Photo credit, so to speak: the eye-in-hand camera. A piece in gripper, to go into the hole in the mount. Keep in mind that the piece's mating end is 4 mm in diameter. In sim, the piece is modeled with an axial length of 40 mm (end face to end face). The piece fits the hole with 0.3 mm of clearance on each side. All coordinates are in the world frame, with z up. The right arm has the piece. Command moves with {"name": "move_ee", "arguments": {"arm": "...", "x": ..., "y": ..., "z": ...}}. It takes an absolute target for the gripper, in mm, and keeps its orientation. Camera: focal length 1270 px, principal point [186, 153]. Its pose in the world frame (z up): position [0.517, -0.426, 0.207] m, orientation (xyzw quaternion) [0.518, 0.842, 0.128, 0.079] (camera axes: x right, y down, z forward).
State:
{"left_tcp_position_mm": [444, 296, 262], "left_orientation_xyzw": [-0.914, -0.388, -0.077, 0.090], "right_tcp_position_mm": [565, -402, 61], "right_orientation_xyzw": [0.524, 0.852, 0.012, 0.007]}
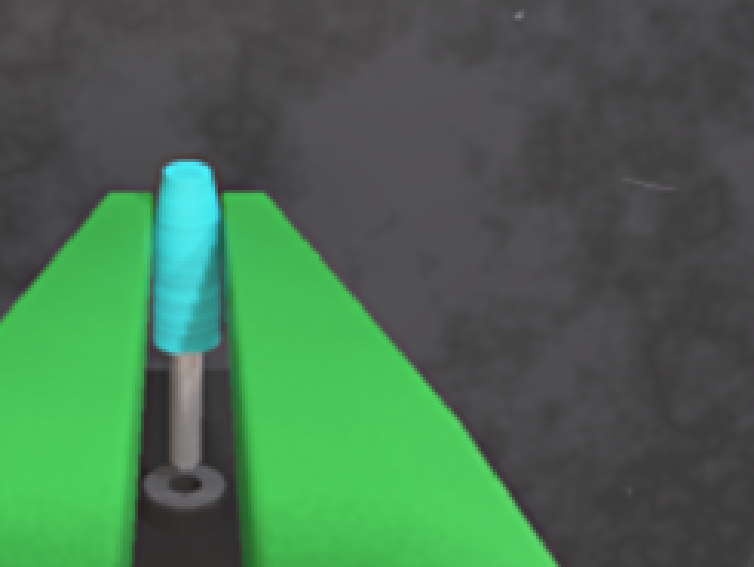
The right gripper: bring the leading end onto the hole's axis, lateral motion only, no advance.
{"name": "move_ee", "arguments": {"arm": "right", "x": 565, "y": -402, "z": 61}}
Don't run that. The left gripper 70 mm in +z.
{"name": "move_ee", "arguments": {"arm": "left", "x": 444, "y": 296, "z": 332}}
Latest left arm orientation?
[-0.914, -0.388, -0.077, 0.090]
